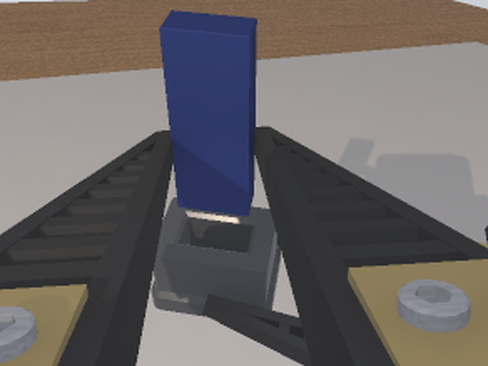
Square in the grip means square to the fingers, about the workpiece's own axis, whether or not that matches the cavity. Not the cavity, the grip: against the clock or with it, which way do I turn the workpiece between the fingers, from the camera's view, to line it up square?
against

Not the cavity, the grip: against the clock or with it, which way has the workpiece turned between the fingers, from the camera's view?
with

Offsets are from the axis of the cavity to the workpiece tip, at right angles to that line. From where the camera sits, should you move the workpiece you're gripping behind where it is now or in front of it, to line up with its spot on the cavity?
Behind
